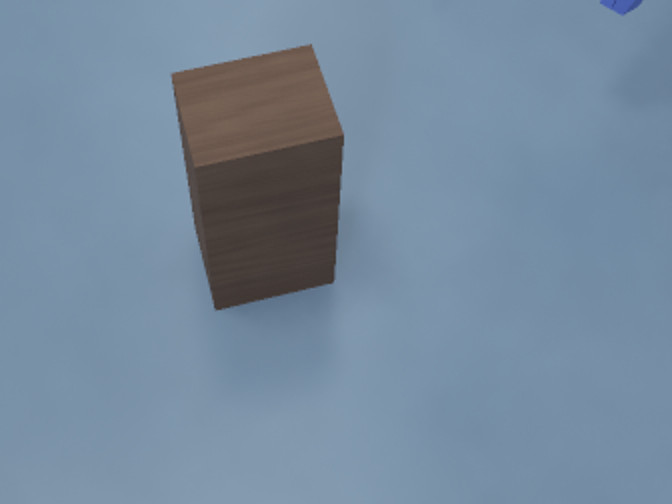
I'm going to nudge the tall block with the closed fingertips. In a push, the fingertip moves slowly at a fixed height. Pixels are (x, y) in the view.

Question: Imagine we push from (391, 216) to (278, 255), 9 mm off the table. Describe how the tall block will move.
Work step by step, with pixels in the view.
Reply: In the view, it goes mostly left.
The center of mass is at (259, 187). Projected to the push's height, it's at (262, 239).
The push's line passes below the center of mass.
Pushing left, below the center of mass, turns it clockwise.
Answer: It slides, and turns clockwise by about 25° (seen from above).
